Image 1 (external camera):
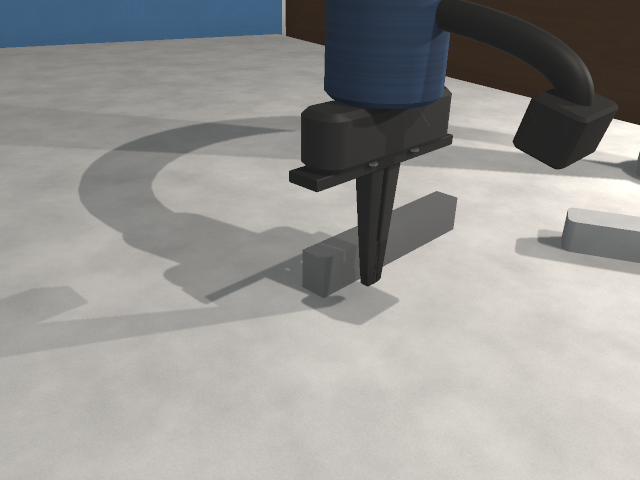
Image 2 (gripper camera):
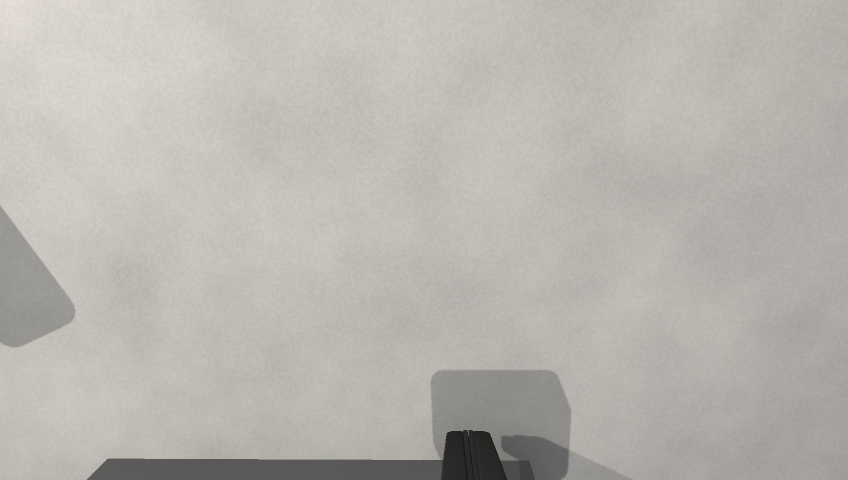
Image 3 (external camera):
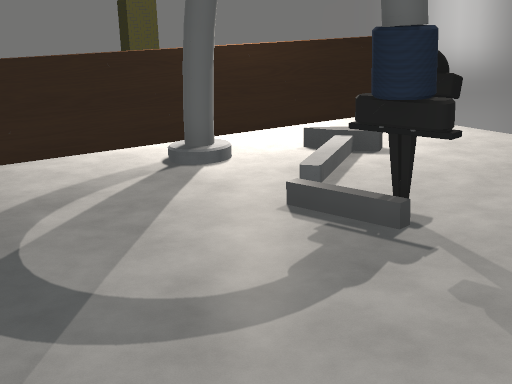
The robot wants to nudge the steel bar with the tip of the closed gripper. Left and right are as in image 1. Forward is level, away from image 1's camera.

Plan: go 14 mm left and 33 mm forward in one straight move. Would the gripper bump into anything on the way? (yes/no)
yes
